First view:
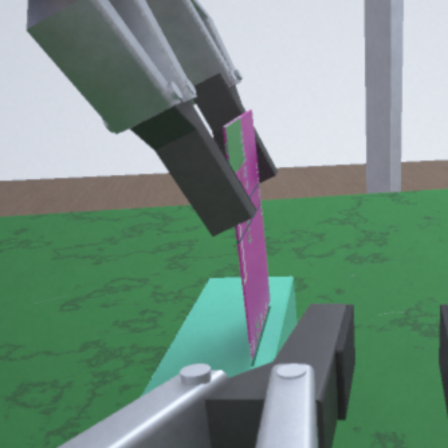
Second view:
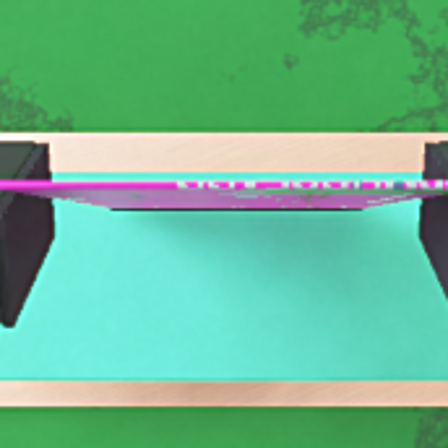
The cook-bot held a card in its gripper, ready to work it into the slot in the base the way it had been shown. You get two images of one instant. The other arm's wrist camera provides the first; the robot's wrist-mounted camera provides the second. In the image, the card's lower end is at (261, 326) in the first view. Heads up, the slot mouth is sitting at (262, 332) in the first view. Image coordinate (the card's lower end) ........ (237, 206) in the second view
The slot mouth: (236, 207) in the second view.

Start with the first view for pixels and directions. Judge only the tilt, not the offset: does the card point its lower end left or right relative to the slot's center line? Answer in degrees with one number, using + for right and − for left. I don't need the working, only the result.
-0.3
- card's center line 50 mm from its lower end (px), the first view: (249, 213)
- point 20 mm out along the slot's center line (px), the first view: (257, 291)
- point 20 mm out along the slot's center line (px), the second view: (237, 204)
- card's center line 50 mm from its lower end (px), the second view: (237, 196)
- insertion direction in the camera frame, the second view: [-0.01, 0.08, 1.00]
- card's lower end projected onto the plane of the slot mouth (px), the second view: (236, 206)
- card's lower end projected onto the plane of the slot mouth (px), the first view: (262, 332)
